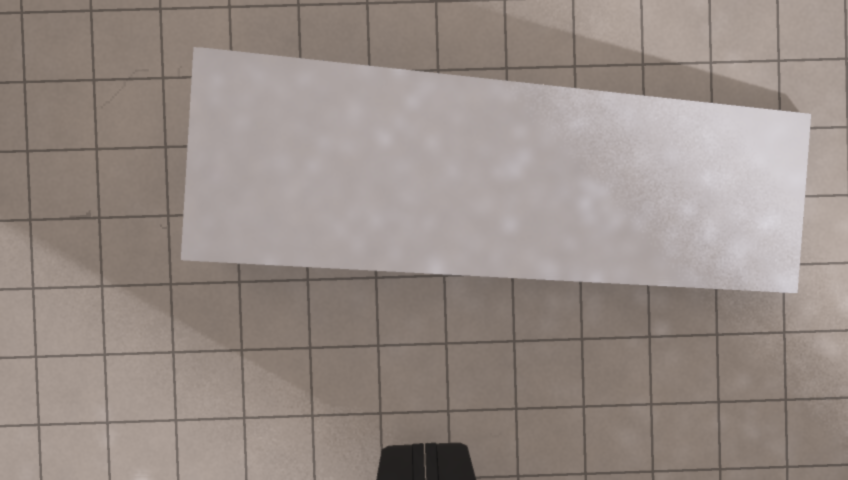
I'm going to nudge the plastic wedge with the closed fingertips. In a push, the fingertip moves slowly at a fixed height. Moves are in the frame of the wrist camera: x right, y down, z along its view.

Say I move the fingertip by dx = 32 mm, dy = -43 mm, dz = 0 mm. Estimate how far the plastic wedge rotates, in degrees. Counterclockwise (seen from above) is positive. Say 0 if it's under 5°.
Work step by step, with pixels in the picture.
The push goes from (424, 453) to (591, 226).
In the picture, it goes mostly up.
The center of mass is at (439, 177).
The push's line passes right of the center of mass.
Pushing up, right of the center of mass, turns it counterclockwise.
Answer: 14
